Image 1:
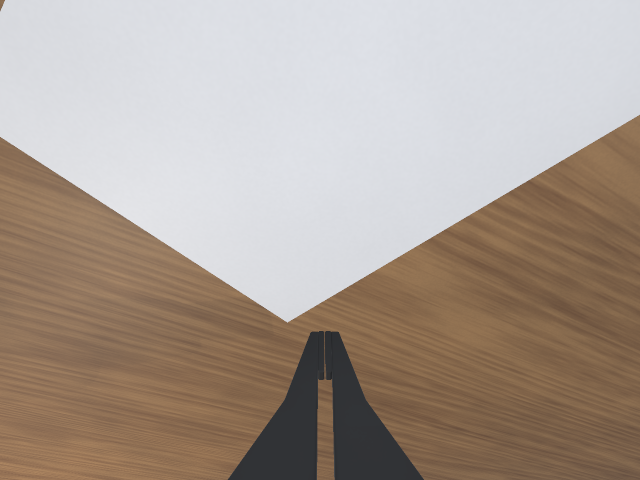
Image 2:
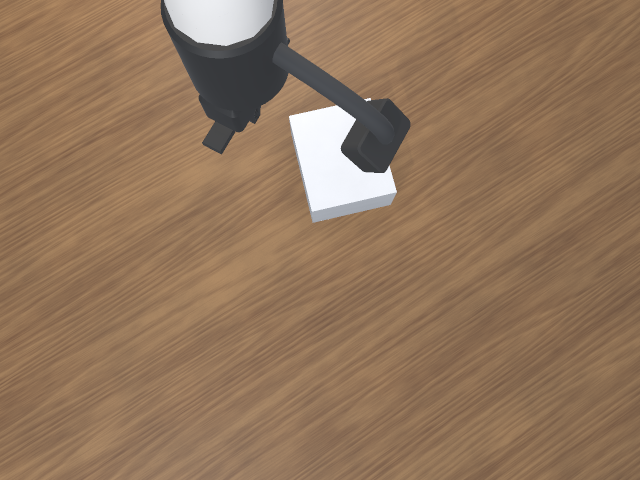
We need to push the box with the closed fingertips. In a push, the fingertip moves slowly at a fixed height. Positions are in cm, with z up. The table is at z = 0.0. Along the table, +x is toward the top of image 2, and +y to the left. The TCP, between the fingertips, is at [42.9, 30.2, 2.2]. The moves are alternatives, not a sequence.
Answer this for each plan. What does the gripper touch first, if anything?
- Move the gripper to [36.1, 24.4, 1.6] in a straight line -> The box
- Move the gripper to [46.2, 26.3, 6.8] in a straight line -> Nothing
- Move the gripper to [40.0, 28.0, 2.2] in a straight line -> Nothing
